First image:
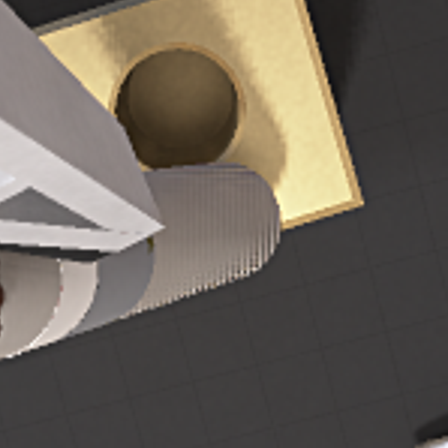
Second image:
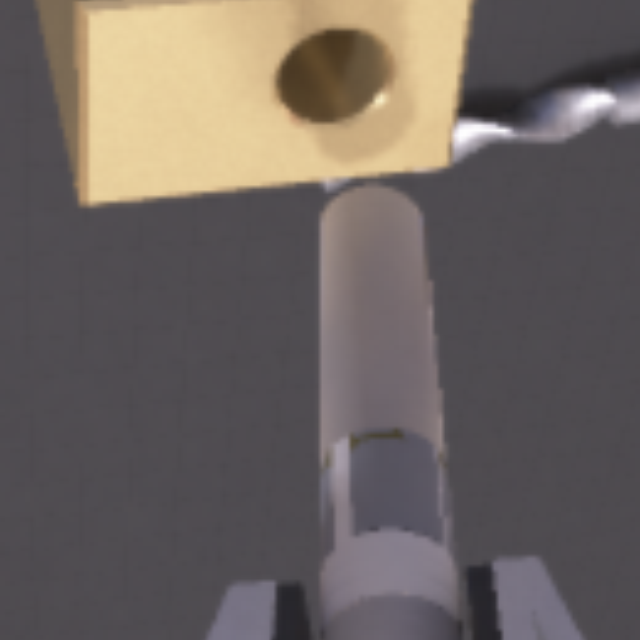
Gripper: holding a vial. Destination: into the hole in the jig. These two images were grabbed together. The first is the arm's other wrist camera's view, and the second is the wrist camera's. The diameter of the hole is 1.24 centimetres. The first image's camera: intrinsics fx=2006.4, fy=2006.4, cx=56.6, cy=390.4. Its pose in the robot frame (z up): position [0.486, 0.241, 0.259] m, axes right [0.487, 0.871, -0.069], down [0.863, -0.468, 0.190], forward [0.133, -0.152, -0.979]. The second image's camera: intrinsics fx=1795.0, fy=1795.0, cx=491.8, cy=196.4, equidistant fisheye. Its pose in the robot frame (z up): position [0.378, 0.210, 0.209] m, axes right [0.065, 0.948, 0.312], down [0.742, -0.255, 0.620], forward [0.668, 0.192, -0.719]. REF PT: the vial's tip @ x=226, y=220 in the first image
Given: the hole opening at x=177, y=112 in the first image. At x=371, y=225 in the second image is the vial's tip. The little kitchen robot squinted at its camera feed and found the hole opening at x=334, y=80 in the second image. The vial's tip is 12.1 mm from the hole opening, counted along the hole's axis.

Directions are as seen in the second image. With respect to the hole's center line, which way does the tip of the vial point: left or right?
Right
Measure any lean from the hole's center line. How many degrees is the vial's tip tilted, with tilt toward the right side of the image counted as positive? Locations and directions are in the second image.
10.6°
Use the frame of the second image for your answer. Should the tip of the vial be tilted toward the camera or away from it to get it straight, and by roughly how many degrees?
Toward the camera, 12.3°
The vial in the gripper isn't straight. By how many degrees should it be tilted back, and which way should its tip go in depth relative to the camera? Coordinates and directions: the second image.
12.3°, tip toward the camera
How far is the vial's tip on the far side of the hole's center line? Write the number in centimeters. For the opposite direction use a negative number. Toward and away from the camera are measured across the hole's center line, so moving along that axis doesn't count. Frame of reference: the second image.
1.0
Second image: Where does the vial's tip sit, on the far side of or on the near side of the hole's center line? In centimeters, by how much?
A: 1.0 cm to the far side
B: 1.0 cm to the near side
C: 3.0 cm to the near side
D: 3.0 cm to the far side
A
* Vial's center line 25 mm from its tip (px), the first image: x=145, y=238
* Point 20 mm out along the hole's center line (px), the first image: x=174, y=124
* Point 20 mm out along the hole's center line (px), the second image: x=384, y=196
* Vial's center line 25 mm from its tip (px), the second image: x=378, y=369
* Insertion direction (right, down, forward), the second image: [-0.31, -0.62, 0.72]
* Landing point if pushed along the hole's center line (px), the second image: x=342, y=156
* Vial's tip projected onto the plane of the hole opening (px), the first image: x=224, y=207
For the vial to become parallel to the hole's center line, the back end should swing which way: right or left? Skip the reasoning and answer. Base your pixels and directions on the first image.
Right
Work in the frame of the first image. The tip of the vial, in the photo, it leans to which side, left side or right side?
right
